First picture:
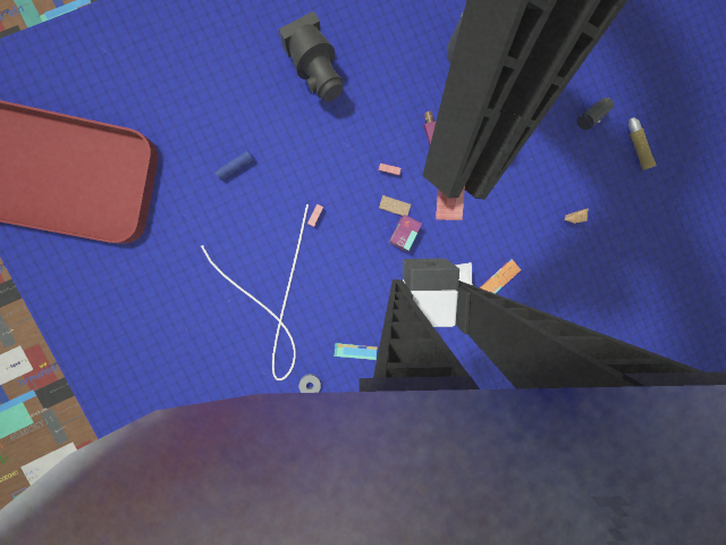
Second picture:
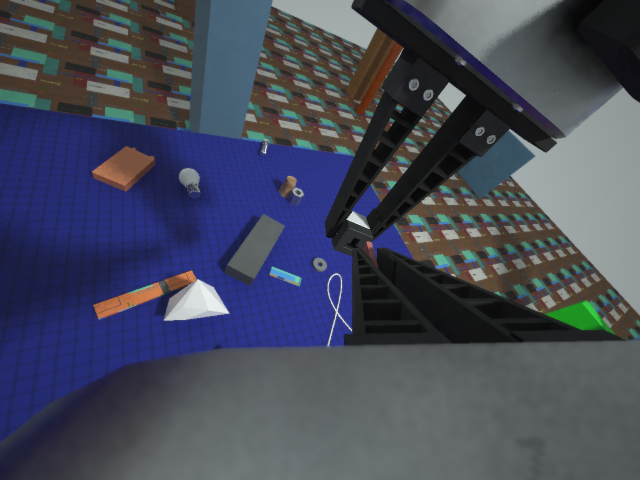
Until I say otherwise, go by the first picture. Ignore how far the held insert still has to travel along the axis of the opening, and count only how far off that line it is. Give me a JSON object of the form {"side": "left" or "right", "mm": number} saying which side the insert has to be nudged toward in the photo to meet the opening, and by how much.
{"side": "left", "mm": 7.0}
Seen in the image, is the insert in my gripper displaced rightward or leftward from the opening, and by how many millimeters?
Rightward, 7.0 mm
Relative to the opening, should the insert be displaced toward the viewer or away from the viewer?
Away from the viewer
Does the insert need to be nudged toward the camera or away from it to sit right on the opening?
Away from it
